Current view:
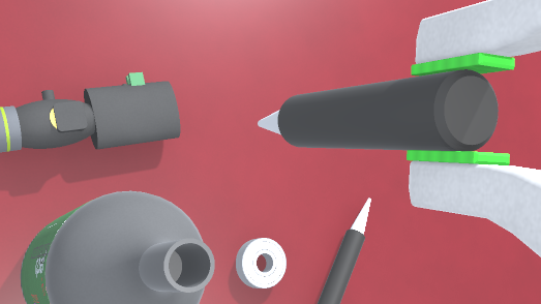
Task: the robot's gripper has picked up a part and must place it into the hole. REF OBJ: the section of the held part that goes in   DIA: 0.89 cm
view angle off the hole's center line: 20°
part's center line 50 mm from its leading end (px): [361, 117]
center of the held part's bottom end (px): [260, 123]
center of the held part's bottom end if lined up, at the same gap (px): [228, 262]
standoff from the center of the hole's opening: 26.5 mm
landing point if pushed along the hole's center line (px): [220, 143]
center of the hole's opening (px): [189, 265]
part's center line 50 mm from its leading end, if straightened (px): [378, 65]
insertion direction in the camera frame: [-0.50, 0.18, 0.85]

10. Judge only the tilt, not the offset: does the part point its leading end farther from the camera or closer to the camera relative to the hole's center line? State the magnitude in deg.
farther, 8°

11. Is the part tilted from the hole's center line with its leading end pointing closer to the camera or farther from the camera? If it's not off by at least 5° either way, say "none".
farther

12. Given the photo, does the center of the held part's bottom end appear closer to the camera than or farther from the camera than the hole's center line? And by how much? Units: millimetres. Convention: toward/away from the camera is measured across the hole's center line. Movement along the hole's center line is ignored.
farther, 19.6 mm

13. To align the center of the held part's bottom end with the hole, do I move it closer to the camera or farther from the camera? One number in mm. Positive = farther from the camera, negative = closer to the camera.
-19.6
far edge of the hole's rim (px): [209, 258]

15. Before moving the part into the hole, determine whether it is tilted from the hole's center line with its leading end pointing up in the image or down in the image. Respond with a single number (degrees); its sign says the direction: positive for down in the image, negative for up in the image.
-10

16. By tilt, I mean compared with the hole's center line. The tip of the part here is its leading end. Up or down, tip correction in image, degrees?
Down 10°
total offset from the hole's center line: 36.6 mm
